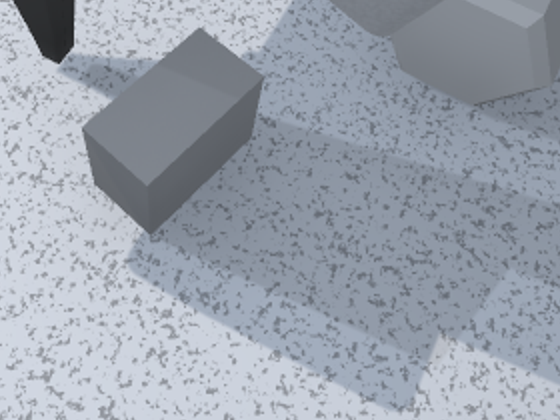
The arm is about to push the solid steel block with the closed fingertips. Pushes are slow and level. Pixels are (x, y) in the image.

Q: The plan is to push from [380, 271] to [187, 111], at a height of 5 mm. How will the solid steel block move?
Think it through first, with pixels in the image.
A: In the image, it goes mostly left.
The center of mass is at [174, 133]. Projected to the push's height, it's at [174, 151].
The push's line passes above the center of mass.
Pushing left, above the center of mass, turns it counterclockwise.
Answer: It slides, and turns counterclockwise by about 50° (seen from above).
